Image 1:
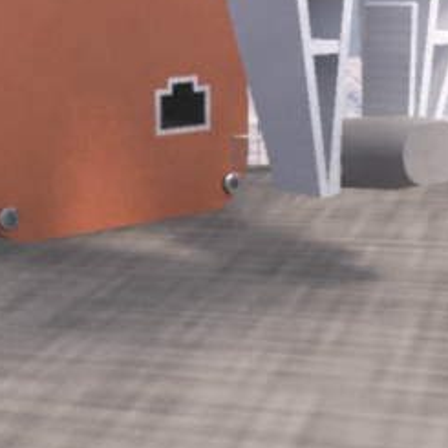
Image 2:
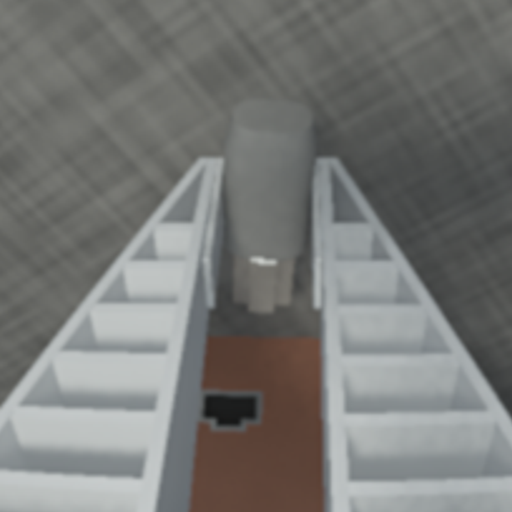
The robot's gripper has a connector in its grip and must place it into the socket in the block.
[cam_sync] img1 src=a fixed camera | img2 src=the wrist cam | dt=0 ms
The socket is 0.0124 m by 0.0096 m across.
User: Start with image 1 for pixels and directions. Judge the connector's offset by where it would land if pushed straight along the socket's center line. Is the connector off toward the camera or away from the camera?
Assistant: toward the camera
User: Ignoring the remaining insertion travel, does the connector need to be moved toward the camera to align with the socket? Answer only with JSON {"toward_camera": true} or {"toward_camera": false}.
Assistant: {"toward_camera": false}
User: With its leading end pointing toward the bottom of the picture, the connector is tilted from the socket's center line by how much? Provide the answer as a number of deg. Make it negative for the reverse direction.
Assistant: 4.9
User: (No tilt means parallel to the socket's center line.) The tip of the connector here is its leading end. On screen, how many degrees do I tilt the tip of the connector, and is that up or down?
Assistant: 4.9°, up
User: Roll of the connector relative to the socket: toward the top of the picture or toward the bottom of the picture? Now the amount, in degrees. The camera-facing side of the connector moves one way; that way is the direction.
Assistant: 0.0°
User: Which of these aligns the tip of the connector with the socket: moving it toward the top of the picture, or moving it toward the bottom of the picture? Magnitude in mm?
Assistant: up, 6 mm
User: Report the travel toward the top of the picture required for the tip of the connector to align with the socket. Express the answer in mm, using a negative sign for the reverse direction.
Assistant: 6
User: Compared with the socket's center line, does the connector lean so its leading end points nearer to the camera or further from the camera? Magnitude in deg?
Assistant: further, 3.8°
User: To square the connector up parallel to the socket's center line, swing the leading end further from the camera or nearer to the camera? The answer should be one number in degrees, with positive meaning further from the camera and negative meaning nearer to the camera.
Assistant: -3.8
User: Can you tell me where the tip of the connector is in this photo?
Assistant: (254,151)
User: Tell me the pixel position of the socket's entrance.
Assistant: (183,110)
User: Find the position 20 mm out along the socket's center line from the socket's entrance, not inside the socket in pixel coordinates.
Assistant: (245,117)
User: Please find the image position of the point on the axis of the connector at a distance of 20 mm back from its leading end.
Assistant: (327,152)
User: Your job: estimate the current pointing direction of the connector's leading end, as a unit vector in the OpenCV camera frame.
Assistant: [-0.53, -0.09, 0.84]
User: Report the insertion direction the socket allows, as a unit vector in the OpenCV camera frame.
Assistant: [-0.58, -0.18, 0.80]
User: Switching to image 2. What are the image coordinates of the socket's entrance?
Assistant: (230,406)
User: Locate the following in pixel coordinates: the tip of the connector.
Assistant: (262,292)
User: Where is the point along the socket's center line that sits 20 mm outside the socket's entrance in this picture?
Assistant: (226,346)
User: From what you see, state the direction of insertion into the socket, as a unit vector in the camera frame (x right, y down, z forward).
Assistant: [-0.02, 0.80, 0.60]
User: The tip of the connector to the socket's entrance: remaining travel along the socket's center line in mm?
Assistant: 31 mm
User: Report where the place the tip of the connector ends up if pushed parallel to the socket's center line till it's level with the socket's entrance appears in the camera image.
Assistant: (263,391)
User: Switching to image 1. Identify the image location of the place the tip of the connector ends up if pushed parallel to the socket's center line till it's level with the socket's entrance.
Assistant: (156,137)
